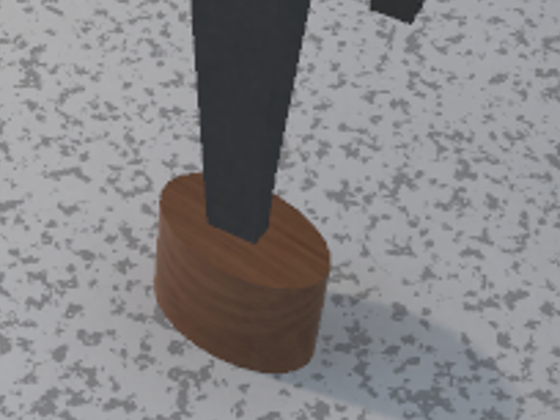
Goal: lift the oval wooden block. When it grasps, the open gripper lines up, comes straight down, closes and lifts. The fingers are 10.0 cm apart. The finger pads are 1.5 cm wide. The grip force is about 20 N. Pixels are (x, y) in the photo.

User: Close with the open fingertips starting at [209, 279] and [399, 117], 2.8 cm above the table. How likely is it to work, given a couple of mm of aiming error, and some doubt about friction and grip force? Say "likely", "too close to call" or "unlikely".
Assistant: unlikely
